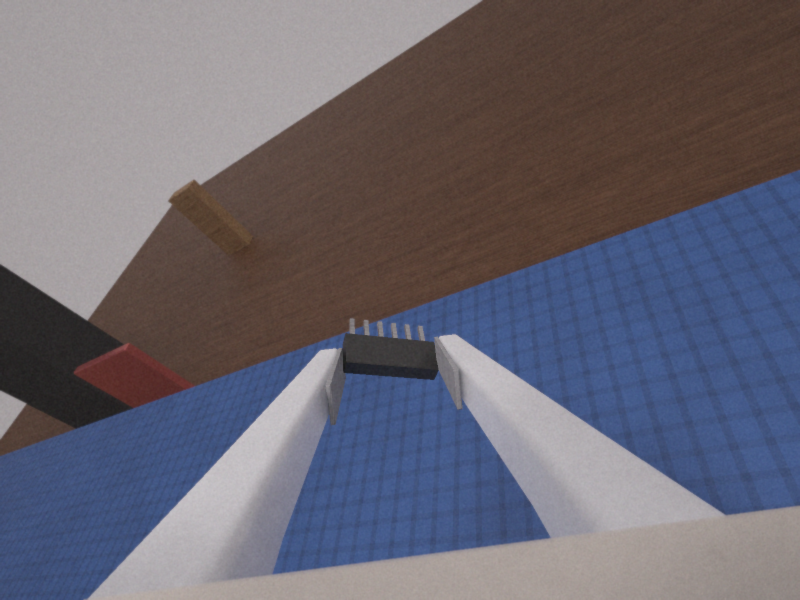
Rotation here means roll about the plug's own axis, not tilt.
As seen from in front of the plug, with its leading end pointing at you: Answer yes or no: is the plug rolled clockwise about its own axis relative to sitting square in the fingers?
No
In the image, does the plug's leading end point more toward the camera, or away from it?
Away
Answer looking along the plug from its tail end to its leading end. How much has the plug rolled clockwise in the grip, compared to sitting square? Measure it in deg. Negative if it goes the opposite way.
18.0
